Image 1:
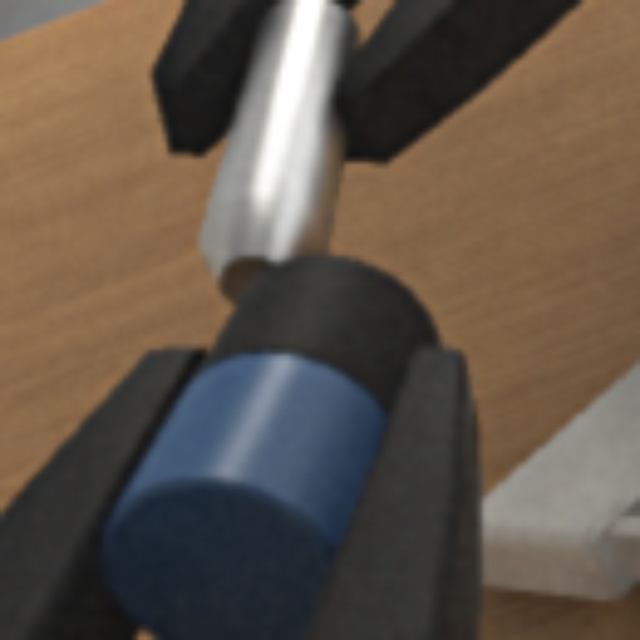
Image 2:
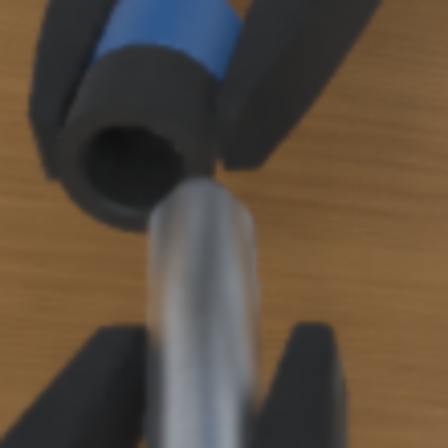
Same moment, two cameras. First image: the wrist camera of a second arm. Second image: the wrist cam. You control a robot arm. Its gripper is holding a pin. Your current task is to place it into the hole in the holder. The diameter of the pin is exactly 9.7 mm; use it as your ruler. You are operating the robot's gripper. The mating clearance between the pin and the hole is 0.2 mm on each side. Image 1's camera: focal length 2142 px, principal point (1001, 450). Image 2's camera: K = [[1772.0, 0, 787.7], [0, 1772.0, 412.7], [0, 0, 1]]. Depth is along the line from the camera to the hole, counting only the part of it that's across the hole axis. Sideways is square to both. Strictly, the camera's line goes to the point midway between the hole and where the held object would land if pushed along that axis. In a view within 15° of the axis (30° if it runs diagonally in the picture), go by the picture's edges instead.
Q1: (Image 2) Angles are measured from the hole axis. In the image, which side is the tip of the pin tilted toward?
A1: Left

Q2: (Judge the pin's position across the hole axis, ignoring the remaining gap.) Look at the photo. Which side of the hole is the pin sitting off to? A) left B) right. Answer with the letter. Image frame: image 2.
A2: B

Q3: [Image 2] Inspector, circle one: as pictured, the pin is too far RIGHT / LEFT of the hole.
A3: Right

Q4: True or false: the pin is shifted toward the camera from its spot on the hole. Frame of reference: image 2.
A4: True

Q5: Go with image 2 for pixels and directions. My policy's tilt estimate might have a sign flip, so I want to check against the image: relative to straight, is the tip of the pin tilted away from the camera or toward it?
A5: The tip is tilted away from the camera.
